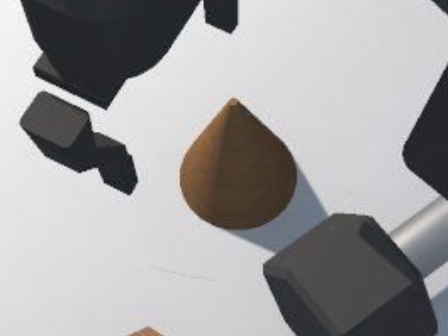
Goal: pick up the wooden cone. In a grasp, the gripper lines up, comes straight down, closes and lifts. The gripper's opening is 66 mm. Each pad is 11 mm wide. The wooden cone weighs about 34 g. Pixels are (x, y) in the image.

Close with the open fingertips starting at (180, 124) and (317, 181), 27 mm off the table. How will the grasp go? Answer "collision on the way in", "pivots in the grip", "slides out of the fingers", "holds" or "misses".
holds
